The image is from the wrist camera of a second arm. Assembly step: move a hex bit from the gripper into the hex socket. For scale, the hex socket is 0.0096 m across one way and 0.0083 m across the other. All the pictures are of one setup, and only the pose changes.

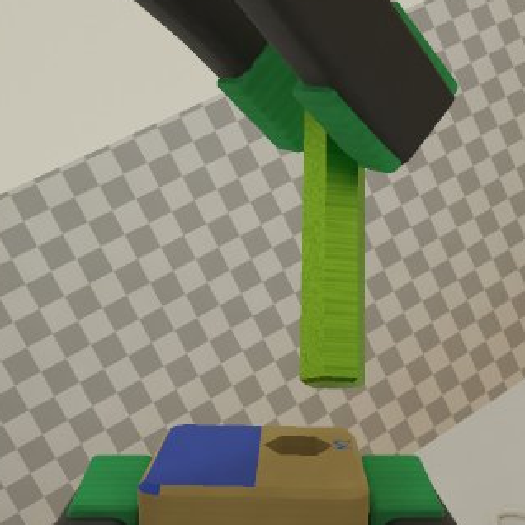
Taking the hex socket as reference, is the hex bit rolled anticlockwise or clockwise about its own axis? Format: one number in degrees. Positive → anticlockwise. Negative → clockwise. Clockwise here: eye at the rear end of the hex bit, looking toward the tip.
12

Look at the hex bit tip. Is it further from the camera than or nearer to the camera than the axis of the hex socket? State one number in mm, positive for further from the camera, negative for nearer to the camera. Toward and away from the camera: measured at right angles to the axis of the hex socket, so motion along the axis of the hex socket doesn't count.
-1.7

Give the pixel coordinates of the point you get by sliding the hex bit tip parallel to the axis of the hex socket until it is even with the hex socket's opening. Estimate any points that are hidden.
(331, 450)

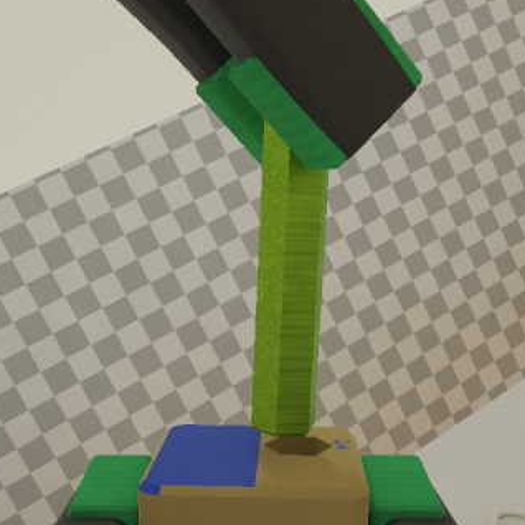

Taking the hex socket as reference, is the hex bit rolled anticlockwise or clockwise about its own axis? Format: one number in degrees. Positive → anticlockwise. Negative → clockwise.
18

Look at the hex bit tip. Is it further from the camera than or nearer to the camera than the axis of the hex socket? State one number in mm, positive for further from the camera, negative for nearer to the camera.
-2.1

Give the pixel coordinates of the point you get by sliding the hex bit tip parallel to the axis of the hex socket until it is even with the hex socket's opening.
(282, 449)

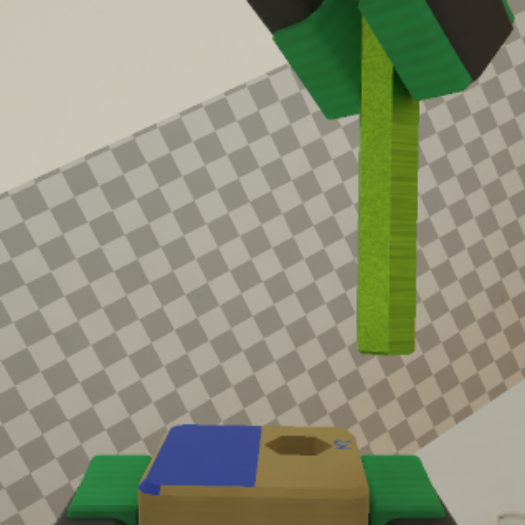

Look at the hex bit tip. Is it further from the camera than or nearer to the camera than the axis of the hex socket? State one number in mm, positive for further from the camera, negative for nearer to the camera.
6.5

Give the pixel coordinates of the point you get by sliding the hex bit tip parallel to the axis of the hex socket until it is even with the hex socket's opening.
(382, 434)

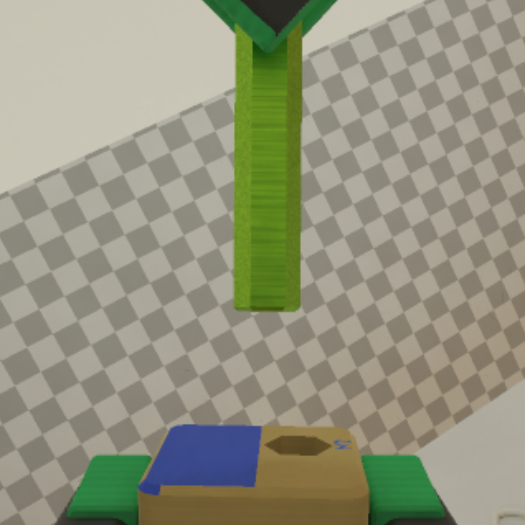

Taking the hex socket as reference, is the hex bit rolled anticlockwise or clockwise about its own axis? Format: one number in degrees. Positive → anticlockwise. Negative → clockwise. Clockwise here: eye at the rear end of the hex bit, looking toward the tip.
4

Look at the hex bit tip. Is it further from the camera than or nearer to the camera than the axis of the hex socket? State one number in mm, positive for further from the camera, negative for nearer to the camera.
-0.2

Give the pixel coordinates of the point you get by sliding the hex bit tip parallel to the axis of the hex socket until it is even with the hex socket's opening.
(265, 445)

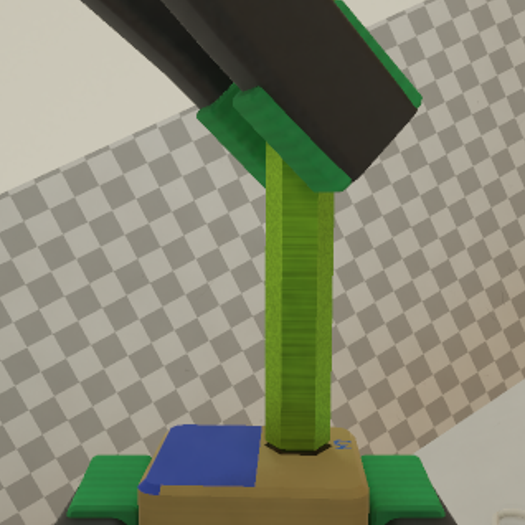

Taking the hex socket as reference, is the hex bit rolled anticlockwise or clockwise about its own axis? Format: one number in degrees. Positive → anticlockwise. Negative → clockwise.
0

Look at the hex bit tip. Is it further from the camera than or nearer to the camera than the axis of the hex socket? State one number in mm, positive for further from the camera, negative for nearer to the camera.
0.0

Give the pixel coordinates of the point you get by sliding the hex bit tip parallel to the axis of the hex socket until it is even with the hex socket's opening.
(297, 445)

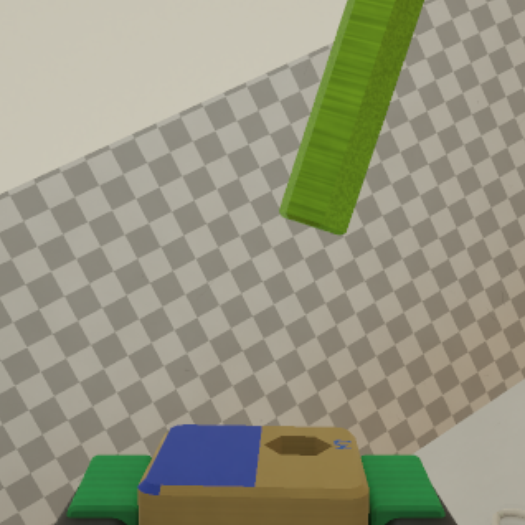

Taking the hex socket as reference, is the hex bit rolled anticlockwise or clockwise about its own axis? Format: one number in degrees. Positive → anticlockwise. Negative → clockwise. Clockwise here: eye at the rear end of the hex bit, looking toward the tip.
-18

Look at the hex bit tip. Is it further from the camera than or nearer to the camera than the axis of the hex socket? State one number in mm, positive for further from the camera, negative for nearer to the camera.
-7.9

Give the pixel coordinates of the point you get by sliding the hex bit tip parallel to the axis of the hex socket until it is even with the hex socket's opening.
(306, 464)

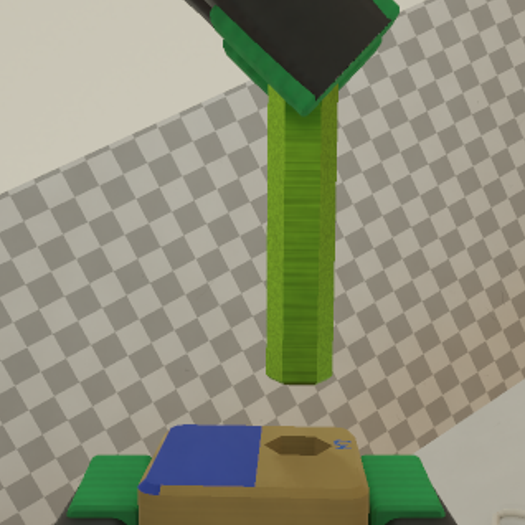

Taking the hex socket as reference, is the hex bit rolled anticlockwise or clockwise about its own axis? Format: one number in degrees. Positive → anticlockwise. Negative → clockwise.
0

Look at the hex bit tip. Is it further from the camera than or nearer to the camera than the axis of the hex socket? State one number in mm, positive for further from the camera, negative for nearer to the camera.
0.0

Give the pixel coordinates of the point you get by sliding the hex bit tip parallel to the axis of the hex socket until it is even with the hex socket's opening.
(298, 445)

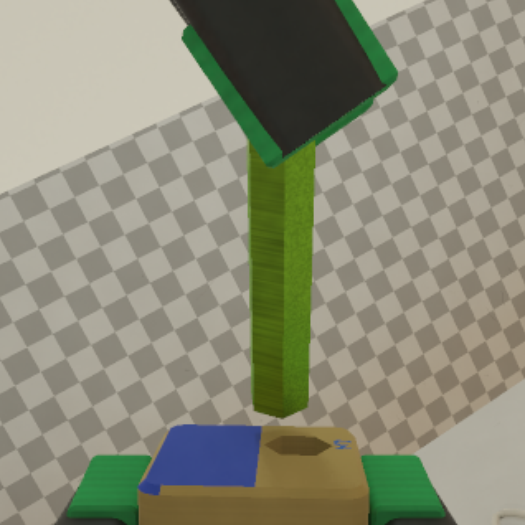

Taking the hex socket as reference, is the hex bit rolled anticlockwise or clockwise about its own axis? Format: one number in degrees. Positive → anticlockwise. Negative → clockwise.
-23

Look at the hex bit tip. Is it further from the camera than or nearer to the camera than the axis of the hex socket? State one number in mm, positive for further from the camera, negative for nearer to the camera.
6.4

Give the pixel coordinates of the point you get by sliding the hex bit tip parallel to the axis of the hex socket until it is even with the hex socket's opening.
(278, 431)
